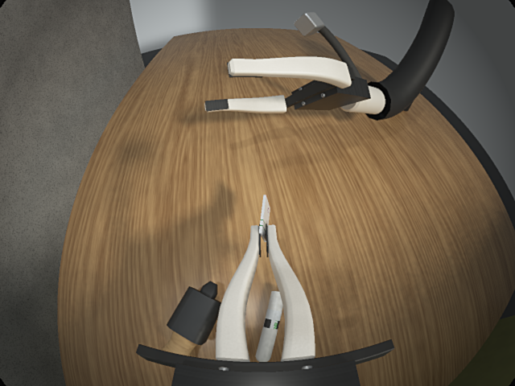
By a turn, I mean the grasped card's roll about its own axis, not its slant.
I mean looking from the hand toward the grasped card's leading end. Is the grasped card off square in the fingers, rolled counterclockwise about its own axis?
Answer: yes
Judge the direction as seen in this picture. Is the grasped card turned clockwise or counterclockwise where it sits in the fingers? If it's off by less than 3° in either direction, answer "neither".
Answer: counterclockwise
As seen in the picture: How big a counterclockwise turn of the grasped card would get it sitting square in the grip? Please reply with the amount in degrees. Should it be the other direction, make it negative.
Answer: -9.0
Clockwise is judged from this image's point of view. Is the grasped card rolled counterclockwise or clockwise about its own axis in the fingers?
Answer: counterclockwise
